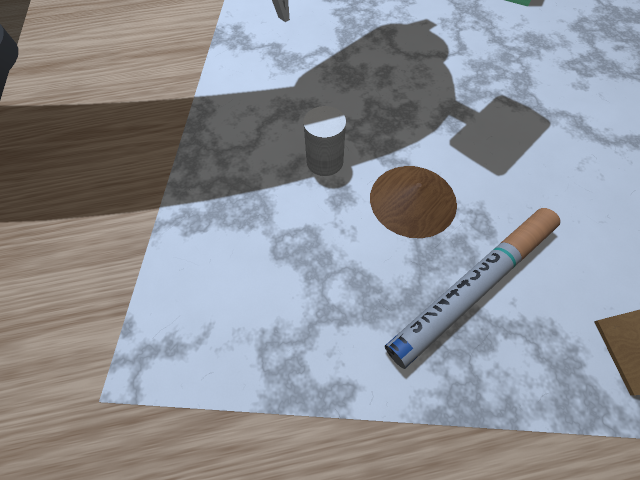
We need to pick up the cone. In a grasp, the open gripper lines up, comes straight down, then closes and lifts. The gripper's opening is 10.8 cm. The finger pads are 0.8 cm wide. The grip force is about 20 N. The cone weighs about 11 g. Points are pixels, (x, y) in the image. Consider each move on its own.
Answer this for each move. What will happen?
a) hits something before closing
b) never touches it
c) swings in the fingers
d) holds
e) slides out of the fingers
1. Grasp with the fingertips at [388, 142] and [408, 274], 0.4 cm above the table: e
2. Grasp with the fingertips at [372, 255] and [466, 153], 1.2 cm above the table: e
